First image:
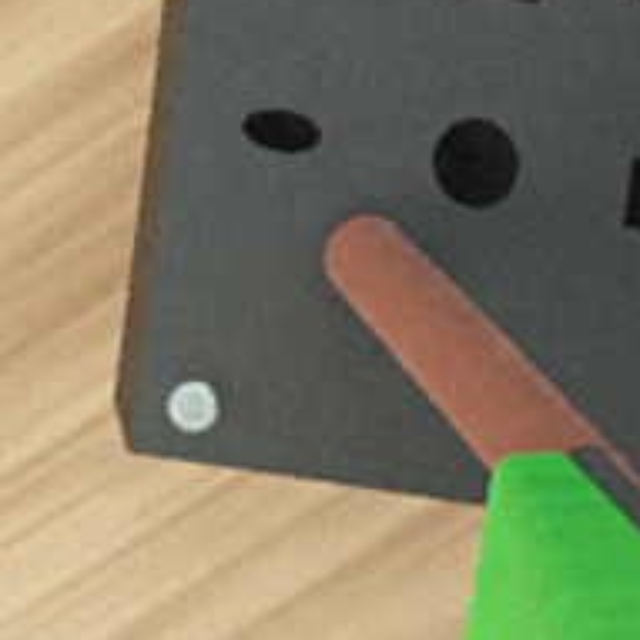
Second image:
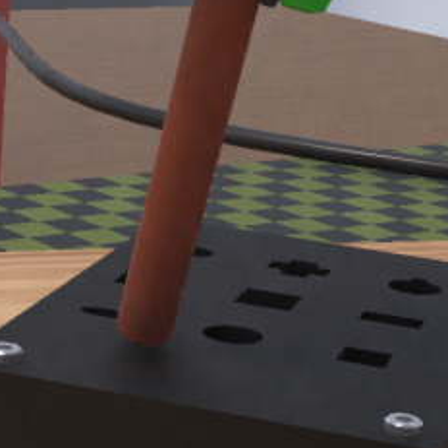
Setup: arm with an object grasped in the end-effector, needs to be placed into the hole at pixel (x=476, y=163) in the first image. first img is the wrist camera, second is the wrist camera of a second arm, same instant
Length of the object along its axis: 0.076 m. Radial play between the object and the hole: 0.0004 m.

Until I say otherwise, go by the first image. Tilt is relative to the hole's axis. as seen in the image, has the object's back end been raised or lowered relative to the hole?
it's been lowered.

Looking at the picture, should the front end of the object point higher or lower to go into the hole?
lower

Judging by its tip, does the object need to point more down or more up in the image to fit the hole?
down

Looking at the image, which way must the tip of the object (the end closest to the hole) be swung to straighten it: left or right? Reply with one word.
right

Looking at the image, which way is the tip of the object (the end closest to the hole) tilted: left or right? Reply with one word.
left

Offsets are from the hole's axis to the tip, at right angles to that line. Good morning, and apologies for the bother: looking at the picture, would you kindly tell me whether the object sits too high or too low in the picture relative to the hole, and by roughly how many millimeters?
Too low, by 9 mm

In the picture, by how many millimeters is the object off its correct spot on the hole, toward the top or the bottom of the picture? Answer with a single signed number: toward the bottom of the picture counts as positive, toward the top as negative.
+9 mm

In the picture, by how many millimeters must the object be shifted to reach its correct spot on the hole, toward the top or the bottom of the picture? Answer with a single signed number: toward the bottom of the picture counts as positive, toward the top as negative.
-9 mm

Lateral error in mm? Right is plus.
-11 mm

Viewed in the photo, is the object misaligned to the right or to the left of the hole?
Left
